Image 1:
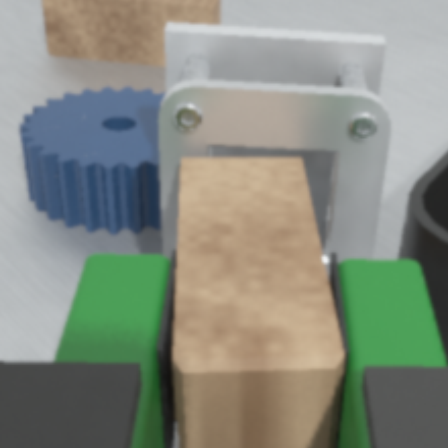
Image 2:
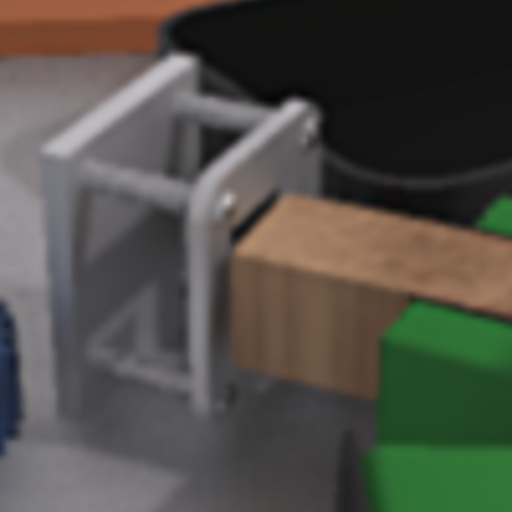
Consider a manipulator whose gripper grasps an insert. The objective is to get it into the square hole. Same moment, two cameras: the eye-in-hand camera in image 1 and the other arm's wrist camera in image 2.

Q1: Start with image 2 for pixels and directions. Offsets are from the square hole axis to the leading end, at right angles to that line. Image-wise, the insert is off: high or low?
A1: Low
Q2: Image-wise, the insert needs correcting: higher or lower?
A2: Higher
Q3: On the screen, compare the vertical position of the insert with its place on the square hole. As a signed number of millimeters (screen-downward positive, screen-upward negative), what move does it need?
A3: -3.1 mm
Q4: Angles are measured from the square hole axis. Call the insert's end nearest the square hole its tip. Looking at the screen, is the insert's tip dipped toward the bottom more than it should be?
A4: Yes
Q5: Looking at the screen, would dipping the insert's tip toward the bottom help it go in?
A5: No
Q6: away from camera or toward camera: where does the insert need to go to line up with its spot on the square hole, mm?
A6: away from camera, 4.8 mm
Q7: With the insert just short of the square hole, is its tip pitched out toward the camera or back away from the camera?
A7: Out toward the camera
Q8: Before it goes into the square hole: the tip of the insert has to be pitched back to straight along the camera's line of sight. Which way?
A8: Away from the lens
